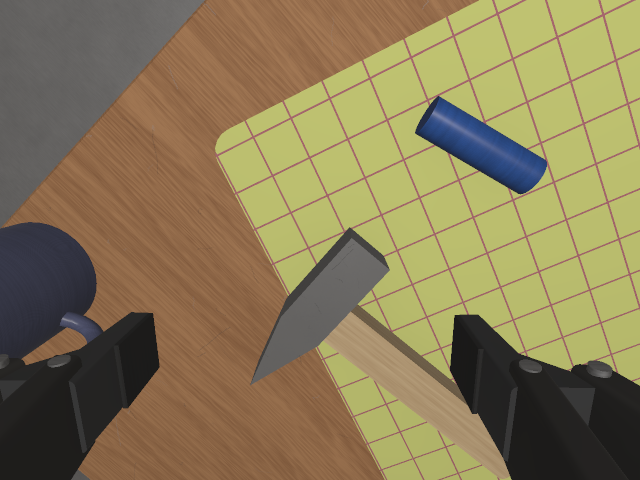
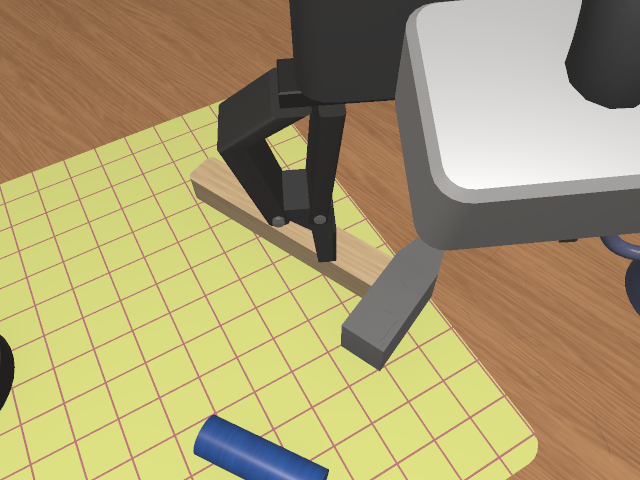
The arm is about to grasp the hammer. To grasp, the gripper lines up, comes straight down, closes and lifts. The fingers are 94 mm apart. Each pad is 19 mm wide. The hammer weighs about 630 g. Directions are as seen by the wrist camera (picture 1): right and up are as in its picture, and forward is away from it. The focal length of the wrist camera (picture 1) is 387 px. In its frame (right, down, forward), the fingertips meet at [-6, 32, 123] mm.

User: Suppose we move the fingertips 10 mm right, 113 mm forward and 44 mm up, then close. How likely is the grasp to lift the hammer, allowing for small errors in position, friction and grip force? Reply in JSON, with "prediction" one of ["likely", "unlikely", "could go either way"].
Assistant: {"prediction": "unlikely"}
